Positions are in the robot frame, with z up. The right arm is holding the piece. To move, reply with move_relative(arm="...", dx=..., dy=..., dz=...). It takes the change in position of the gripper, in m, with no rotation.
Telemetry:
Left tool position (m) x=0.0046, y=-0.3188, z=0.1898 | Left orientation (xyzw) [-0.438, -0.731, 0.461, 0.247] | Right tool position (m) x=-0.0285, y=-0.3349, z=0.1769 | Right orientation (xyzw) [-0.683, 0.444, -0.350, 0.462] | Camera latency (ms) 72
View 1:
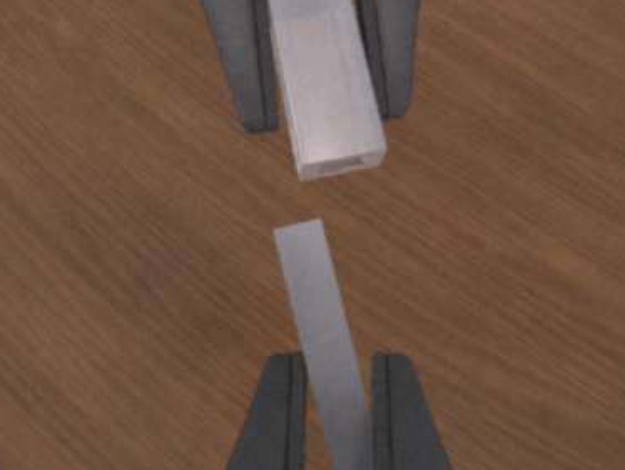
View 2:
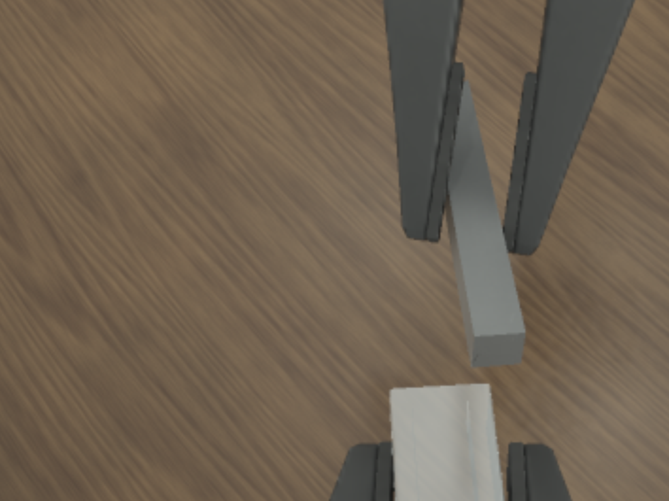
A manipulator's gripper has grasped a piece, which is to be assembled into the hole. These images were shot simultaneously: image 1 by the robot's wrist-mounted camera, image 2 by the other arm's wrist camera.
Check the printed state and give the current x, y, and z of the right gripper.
x=-0.0285, y=-0.3349, z=0.1769
